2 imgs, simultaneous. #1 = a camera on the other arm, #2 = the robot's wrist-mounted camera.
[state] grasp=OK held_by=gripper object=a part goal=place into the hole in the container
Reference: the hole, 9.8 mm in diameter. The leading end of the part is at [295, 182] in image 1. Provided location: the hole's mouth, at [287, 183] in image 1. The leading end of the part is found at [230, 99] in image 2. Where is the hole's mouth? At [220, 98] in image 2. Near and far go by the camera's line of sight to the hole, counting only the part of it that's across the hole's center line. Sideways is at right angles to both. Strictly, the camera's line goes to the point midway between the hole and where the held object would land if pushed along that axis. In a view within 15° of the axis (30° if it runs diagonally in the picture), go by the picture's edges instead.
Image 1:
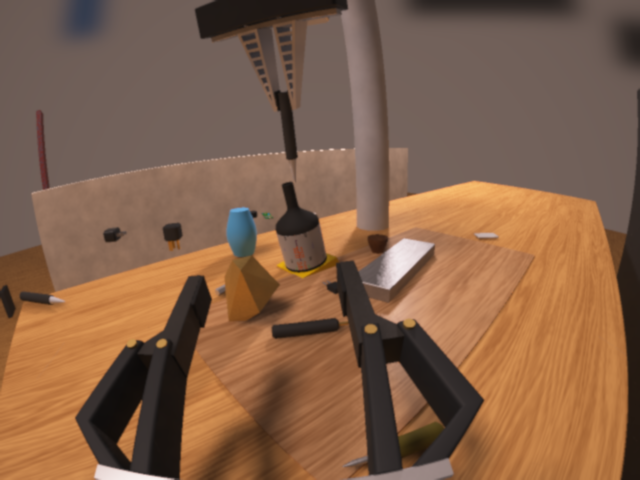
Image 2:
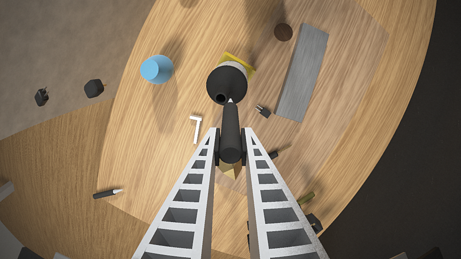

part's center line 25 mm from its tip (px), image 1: [292, 159]
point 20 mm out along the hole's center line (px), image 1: [283, 166]
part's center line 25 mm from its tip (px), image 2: [230, 108]
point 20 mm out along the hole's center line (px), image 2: [217, 105]
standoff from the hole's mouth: 0.2 mm
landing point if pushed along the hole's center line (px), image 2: [230, 99]
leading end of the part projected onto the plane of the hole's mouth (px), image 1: [295, 182]
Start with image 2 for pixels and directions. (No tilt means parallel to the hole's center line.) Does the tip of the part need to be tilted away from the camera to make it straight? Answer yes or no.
no
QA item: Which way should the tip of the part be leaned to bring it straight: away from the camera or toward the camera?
The tip should be leaned 2.8° toward the camera.
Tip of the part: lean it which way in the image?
Right
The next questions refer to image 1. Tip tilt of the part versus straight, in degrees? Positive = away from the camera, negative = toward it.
+2.1°
